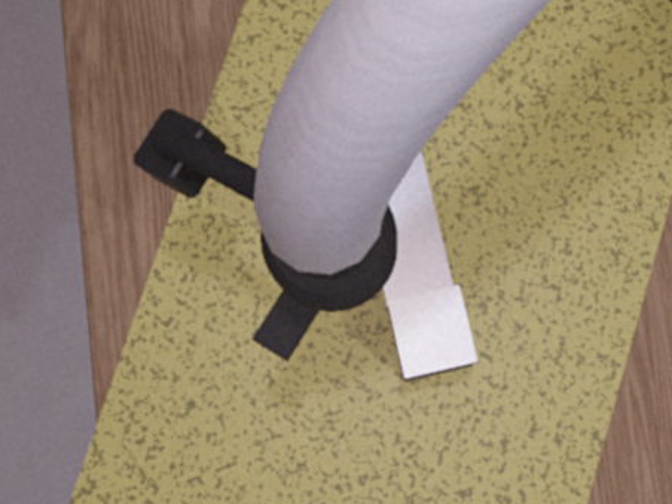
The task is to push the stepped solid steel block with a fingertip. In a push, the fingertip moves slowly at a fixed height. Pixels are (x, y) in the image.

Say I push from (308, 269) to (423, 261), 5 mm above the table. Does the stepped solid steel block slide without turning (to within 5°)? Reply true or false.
false
